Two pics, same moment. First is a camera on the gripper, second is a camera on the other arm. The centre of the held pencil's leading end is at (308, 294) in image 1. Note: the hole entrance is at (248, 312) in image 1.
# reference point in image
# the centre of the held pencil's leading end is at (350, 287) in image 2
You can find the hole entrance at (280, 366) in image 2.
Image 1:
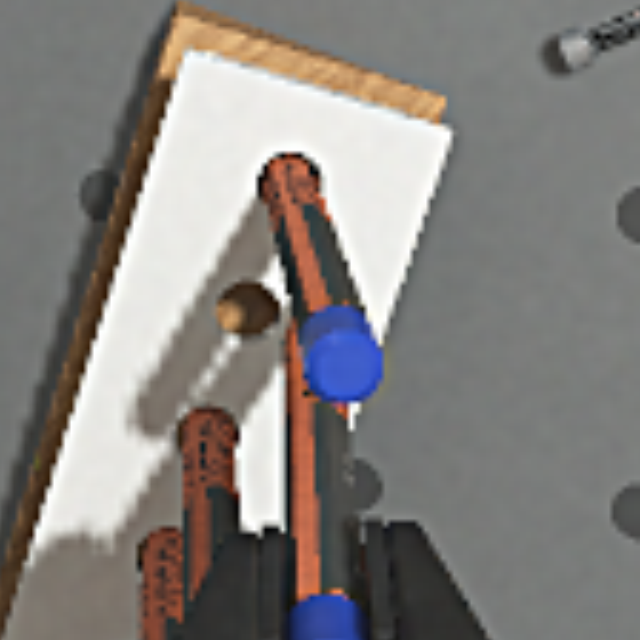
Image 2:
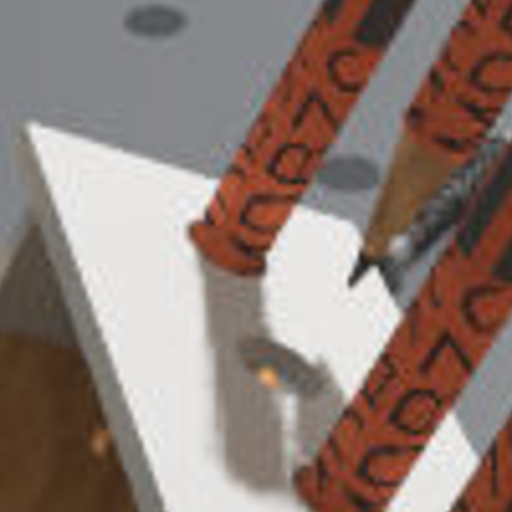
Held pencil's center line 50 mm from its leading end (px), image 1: (316, 435)
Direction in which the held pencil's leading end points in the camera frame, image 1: [-0.04, -0.27, 0.96]
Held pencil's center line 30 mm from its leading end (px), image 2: (500, 32)
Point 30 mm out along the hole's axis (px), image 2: (436, 104)
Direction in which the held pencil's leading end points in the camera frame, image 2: [-0.42, 0.78, 0.47]
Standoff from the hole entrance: 6.6 mm
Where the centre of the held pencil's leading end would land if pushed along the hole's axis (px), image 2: (317, 340)
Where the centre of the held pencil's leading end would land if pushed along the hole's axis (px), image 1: (305, 281)
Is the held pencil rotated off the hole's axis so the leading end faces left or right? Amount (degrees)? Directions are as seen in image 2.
Right, 0.4°
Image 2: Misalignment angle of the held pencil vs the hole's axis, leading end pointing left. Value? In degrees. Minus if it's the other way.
-0.4
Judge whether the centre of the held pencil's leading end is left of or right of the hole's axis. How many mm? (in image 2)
Right, 1.8 mm
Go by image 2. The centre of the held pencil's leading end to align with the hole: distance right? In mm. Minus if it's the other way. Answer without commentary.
-1.8
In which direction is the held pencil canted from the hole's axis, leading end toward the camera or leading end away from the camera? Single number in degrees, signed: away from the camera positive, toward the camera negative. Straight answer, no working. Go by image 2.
3.9
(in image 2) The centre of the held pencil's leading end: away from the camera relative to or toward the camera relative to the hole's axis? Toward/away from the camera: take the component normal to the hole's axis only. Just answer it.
Away
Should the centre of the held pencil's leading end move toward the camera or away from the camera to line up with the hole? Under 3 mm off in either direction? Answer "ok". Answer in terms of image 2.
Toward
